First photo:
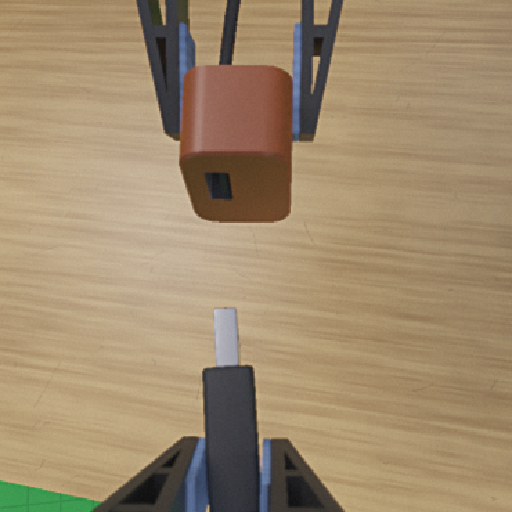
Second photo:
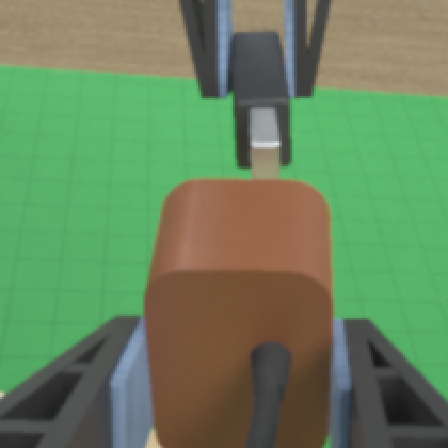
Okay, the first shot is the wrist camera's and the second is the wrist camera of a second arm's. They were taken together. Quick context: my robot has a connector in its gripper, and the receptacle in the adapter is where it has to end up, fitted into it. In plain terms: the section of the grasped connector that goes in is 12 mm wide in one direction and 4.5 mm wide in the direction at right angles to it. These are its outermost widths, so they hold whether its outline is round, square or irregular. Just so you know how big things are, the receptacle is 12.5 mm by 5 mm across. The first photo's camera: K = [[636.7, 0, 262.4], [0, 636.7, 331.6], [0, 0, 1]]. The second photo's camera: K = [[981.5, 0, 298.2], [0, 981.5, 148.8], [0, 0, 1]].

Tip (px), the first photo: (226, 315)
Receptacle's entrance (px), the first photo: (219, 186)
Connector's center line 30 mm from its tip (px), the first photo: (234, 462)
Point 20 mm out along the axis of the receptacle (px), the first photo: (215, 277)
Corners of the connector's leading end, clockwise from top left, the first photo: (213, 307), (236, 306), (238, 321), (217, 323)
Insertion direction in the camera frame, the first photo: [0.02, -0.97, 0.23]
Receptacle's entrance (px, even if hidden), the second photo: (275, 258)
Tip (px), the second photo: (266, 175)
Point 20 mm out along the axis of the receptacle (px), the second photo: (278, 176)
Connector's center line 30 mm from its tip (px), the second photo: (258, 86)
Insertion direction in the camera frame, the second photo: [-0.01, 0.54, -0.84]
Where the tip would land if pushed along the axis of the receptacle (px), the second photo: (260, 281)
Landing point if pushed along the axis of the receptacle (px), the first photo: (230, 195)
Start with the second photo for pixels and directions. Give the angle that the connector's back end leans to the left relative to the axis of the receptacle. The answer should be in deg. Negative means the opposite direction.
5
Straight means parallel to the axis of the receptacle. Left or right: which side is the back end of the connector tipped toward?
Left
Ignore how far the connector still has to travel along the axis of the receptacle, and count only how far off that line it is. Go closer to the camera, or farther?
Closer.
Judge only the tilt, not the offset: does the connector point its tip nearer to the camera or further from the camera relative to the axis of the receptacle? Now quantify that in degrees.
0°
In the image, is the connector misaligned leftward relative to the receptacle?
Yes
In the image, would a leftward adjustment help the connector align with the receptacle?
No
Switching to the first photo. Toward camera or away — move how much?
4.1 mm toward the camera.
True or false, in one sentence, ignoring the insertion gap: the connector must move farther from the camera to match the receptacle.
False, it must not move farther from the camera.
